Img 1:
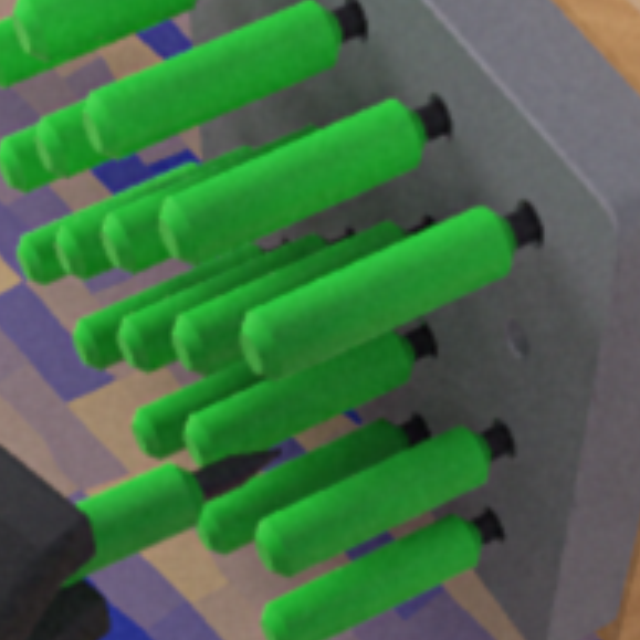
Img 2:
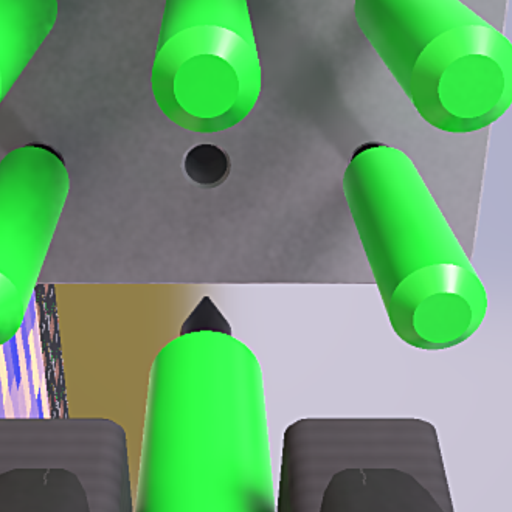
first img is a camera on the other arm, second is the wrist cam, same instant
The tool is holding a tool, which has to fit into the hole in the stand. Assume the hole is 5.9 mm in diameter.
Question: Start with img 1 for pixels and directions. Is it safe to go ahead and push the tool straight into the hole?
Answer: Yes. It's lined up and straight, so slide it straight in.
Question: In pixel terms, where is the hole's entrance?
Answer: (516,339)
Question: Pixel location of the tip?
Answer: (281,450)
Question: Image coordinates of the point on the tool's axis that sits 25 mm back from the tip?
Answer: (120,522)
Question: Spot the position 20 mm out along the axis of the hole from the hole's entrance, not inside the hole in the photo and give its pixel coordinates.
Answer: (396,395)
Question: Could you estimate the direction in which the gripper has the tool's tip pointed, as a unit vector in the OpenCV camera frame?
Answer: [0.89, -0.43, 0.17]
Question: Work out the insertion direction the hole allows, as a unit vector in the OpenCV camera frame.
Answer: [0.88, -0.45, 0.18]
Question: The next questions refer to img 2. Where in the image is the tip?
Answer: (206,299)
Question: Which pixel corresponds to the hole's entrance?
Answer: (205,165)
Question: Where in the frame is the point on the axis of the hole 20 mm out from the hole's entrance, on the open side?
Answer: (206,224)
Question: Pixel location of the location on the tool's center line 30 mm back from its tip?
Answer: (205,489)
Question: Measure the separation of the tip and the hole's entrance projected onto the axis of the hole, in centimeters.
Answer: 3.88 cm
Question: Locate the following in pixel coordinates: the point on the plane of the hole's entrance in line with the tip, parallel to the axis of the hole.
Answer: (206,165)
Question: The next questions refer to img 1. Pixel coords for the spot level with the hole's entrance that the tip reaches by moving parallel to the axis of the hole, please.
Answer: (516,339)
